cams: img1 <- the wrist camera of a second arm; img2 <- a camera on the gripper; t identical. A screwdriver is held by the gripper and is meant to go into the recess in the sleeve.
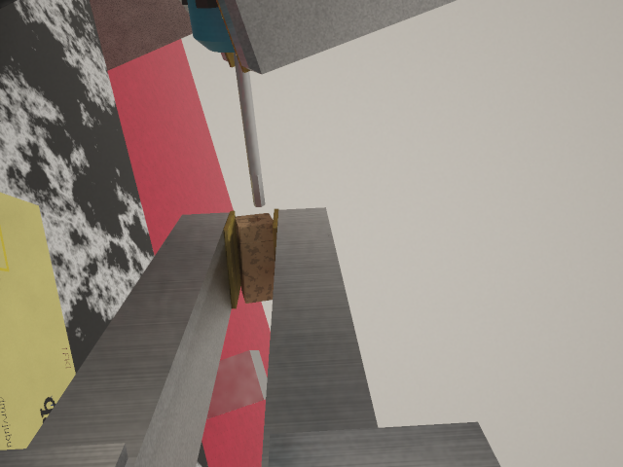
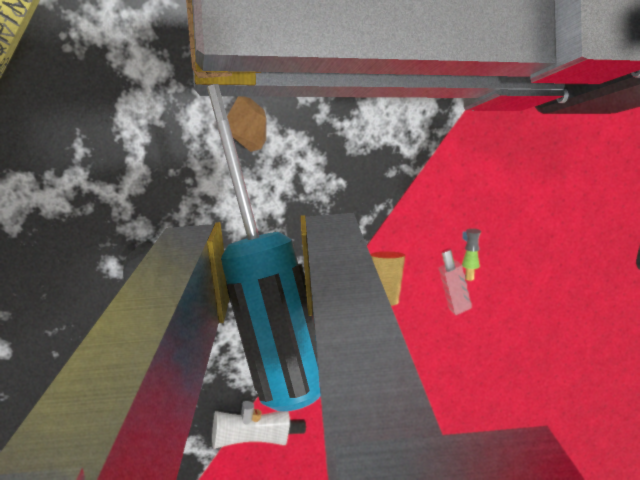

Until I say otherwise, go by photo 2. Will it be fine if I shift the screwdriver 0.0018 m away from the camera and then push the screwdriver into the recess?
No. Swing the screwdriver's rear end 10 deg left and 3 deg towards the camera, pivoting on its leading end. Twist it 20 deg counterclockwise, as seen from its rear end. Then make that move, and push it straight in.
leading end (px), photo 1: x=259, y=205
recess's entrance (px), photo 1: x=254, y=219
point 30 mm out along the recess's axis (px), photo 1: x=245, y=112
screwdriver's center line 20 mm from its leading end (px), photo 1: x=251, y=138
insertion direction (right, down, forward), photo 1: [0.03, 0.93, 0.37]
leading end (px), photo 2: x=212, y=85
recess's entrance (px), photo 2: x=212, y=72
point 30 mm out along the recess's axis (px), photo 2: x=222, y=180
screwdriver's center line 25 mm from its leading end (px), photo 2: x=236, y=174
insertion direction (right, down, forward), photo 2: [-0.08, -1.00, -0.05]
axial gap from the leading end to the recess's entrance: 0.0040 m
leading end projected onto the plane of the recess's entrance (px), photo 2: x=211, y=70
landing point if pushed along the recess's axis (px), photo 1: x=260, y=218
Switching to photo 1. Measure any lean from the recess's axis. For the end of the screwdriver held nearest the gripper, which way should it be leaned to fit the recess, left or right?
right
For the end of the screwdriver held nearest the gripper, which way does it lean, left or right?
left
